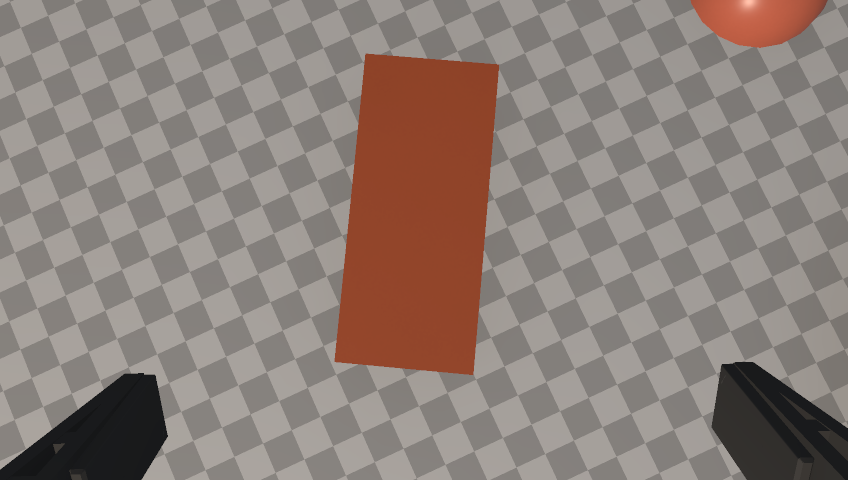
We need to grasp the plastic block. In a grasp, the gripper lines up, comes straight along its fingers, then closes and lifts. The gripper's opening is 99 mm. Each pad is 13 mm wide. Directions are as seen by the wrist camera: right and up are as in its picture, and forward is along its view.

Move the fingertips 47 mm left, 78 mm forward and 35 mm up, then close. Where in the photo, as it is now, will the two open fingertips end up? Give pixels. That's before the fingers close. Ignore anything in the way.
(114, 222) and (439, 214)

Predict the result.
A finger hits the plastic block on the way in.

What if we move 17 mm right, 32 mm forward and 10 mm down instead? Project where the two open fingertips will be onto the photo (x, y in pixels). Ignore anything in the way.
(292, 413) and (722, 406)

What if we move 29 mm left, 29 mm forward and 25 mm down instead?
(90, 479) and (527, 472)

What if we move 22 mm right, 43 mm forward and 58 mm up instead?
(322, 125) and (722, 115)

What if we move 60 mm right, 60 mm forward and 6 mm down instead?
(469, 368) and (832, 362)

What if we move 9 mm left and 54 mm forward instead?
(213, 351) and (585, 344)
